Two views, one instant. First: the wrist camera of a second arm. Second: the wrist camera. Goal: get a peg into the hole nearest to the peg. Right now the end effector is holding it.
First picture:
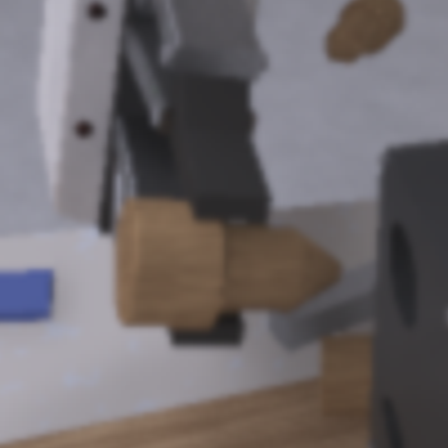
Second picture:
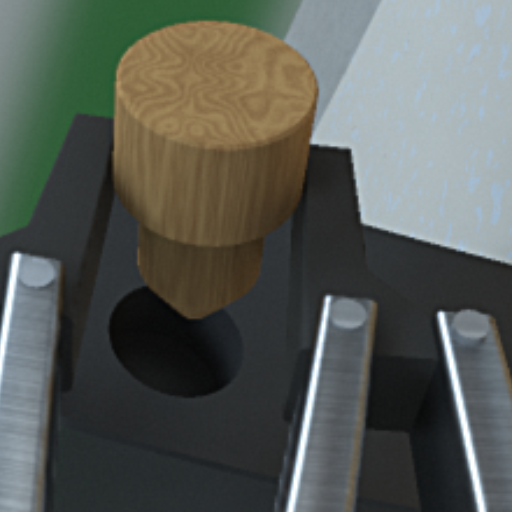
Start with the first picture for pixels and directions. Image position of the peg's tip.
x=338, y=271
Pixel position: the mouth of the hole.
x=402, y=275
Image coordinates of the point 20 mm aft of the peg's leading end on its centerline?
x=251, y=267
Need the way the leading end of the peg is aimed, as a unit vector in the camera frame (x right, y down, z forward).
[0.95, 0.03, 0.32]
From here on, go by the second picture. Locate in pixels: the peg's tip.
x=194, y=307
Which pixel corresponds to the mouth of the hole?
x=176, y=338
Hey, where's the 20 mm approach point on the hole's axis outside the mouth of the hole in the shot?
x=211, y=269
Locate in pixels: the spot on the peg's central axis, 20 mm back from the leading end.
x=203, y=222
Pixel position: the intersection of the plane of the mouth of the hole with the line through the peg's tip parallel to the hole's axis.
x=170, y=353
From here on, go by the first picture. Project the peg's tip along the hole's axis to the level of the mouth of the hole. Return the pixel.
x=398, y=263
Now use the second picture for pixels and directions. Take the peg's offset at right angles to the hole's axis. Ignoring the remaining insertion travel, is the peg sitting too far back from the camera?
No.
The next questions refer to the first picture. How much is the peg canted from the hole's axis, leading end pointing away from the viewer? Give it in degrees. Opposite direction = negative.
+9
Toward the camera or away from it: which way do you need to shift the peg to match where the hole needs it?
Toward
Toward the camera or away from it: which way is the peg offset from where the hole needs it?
Away
